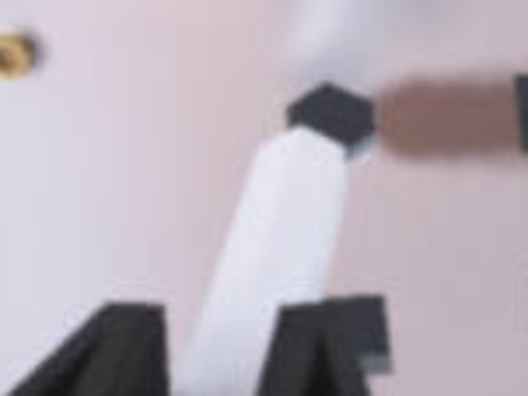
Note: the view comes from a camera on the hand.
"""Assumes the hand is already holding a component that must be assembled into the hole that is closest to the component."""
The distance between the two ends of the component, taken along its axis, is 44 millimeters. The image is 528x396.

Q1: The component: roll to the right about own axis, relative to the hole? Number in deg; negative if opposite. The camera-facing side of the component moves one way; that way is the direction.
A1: 4
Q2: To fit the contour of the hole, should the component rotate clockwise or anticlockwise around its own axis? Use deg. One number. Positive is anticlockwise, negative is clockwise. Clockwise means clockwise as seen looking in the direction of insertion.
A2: 4
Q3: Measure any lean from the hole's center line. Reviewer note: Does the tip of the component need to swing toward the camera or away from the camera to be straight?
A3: The tip needs to swing 3° away from the camera.
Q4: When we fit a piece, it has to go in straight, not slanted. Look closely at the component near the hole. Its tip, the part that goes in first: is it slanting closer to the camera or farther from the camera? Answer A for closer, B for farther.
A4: A
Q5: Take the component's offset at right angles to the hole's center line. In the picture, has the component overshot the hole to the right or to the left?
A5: It has overshot to the left.
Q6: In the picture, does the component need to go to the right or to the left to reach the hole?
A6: It needs to go to the right.
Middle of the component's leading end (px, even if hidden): (304, 166)
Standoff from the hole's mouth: 7.8 mm
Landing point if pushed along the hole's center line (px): (316, 125)
